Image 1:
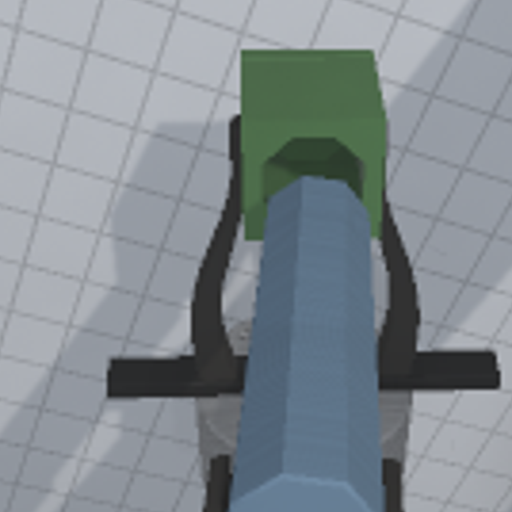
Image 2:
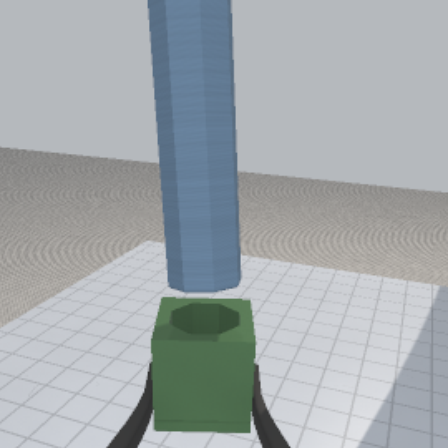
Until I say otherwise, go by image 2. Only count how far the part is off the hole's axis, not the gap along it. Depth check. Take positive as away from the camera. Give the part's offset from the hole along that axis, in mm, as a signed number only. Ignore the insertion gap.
-2.5
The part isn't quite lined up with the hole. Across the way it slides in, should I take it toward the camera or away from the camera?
away
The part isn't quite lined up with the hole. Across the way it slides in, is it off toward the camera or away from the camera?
toward
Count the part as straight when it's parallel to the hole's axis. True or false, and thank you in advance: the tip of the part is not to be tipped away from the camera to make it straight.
False
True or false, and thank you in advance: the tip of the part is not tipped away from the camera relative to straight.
True
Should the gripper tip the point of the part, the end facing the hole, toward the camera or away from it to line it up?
Away from it
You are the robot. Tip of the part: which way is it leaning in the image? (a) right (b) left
a
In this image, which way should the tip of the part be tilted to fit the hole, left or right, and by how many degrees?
Left, 4 degrees
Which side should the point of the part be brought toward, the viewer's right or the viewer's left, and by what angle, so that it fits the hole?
The viewer's left, 4°
